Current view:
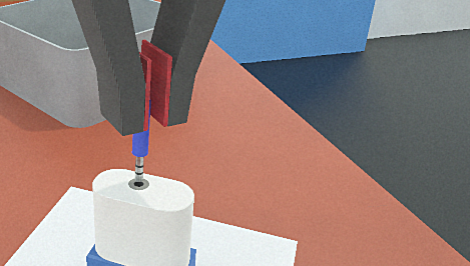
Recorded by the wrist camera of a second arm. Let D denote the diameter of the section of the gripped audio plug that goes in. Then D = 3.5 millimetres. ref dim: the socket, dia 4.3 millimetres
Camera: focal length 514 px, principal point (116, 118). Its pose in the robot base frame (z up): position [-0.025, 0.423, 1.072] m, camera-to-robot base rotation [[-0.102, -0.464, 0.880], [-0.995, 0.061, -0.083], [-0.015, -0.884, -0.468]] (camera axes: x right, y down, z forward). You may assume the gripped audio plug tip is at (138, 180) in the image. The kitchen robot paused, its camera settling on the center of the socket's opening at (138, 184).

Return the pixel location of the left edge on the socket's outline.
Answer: (133, 183)
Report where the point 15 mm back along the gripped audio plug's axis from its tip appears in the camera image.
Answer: (140, 150)
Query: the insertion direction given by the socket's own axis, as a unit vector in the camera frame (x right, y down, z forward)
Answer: [0.02, 0.88, 0.47]
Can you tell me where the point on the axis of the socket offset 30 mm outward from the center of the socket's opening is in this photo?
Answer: (139, 121)
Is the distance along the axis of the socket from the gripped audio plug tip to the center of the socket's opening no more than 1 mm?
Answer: Yes
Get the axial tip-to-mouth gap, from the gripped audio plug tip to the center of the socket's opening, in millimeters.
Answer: 0.2
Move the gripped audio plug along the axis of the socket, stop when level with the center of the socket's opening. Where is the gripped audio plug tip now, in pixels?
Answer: (138, 181)
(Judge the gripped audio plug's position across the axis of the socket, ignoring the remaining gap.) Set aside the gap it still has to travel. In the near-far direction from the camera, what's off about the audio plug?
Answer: It's too far from the camera.
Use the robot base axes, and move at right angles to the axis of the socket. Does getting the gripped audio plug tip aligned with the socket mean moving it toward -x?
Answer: Yes
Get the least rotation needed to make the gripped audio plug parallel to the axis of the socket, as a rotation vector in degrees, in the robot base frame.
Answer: [-2, -1, 0]
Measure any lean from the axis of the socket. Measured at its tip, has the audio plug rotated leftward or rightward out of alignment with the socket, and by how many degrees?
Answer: Leftward, 1.9°
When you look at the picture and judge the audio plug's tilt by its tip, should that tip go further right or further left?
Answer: The tip should go further right.
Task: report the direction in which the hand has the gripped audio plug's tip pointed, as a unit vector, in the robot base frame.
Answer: [-0.01, 0.03, -1.00]
